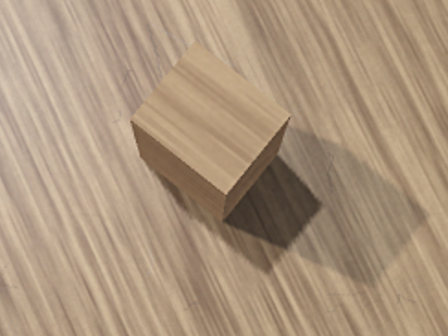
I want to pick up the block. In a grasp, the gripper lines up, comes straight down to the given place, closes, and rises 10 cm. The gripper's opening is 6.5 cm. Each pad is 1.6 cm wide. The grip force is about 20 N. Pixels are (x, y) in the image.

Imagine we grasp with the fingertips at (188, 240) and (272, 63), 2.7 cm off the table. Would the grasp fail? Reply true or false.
false
